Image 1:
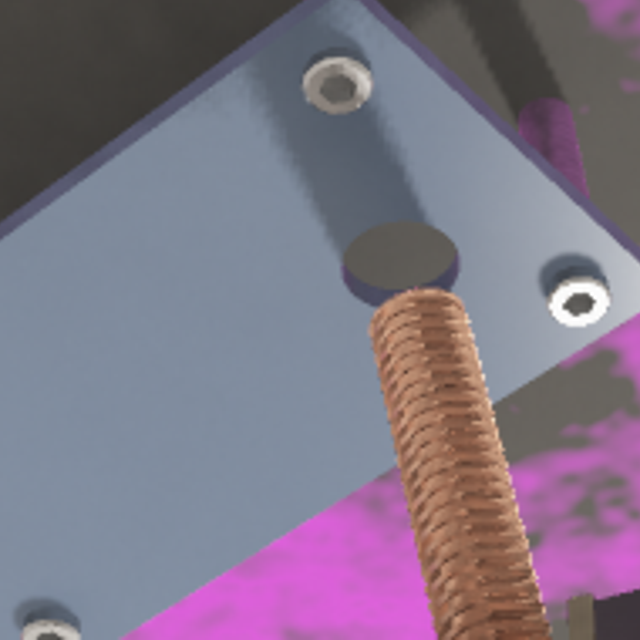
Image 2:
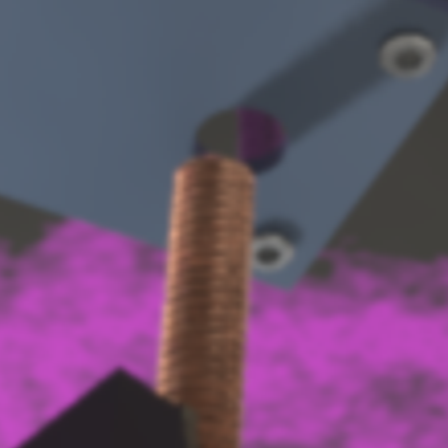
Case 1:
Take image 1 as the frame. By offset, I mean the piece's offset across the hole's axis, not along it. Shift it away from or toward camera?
Toward
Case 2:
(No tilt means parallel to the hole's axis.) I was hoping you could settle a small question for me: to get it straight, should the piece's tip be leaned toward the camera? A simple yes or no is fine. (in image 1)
No
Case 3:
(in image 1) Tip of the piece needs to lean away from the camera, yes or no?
Yes
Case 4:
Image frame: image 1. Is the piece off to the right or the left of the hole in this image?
The right
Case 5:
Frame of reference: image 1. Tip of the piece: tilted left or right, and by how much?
Left by 8°
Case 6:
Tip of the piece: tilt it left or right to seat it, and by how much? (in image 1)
Right by 8°
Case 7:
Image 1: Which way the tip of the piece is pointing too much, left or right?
It points too much to the left.
